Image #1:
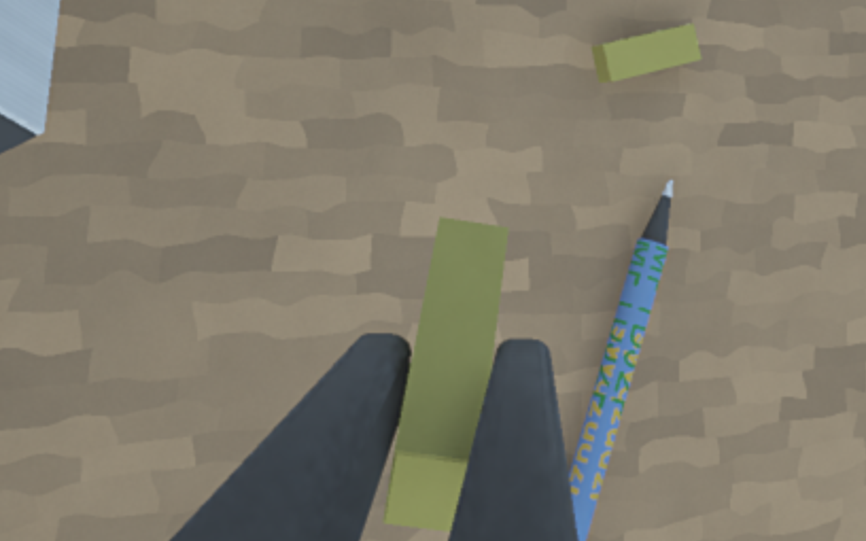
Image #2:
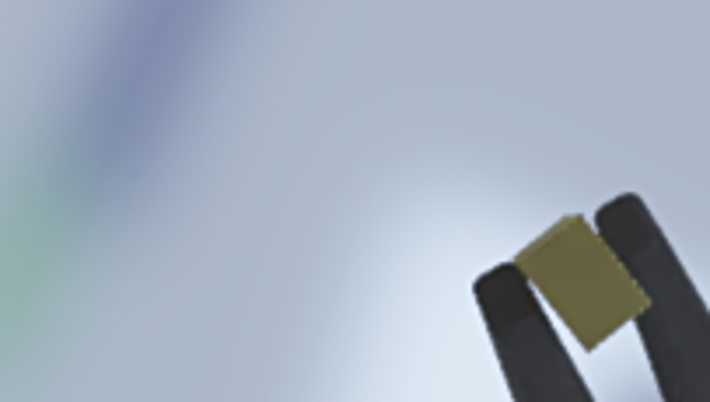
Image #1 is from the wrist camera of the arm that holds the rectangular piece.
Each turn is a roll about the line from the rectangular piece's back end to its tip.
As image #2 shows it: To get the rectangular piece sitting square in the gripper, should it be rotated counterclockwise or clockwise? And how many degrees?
8.7 degrees clockwise
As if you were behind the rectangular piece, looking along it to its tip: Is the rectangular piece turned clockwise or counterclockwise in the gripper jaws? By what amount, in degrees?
8.7 degrees clockwise
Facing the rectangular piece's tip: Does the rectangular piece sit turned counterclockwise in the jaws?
yes
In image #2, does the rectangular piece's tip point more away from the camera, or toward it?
toward
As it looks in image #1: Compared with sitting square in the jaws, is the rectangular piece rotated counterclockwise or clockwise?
clockwise
